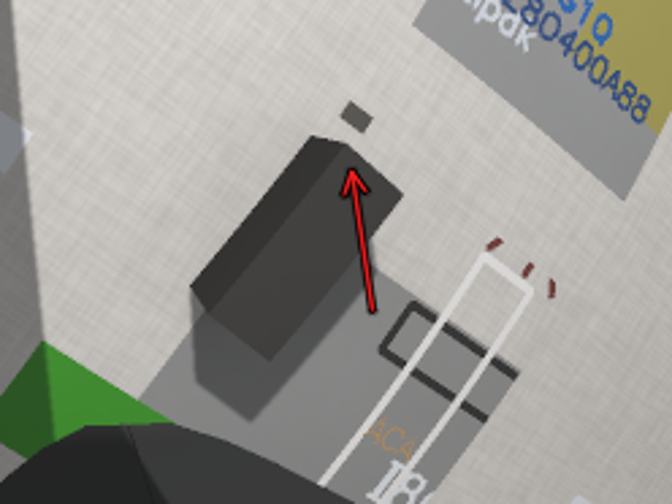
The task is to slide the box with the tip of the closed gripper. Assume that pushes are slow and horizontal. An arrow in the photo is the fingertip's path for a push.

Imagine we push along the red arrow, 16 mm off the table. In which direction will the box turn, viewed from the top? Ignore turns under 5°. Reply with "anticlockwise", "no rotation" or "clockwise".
anticlockwise
